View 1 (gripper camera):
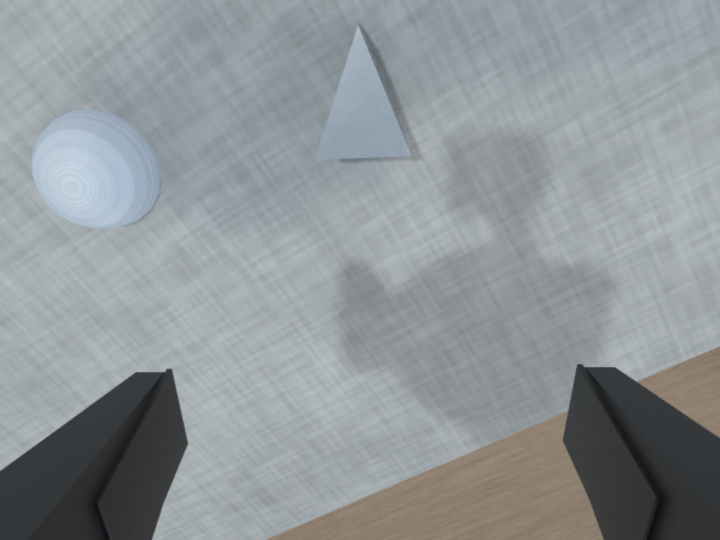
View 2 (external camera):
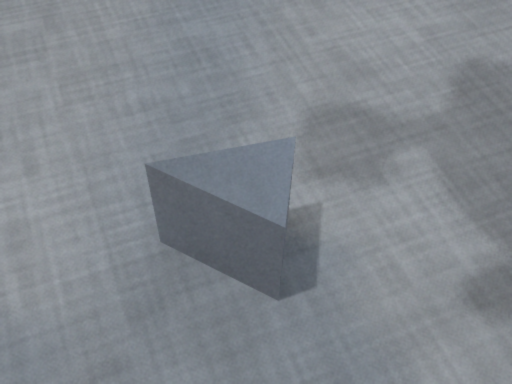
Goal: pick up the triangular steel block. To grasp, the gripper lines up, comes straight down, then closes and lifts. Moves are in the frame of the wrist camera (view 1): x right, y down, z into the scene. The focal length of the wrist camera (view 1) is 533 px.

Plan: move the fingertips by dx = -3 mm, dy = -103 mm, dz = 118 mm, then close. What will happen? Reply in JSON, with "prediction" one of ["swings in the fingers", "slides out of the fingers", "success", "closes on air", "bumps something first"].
{"prediction": "success"}
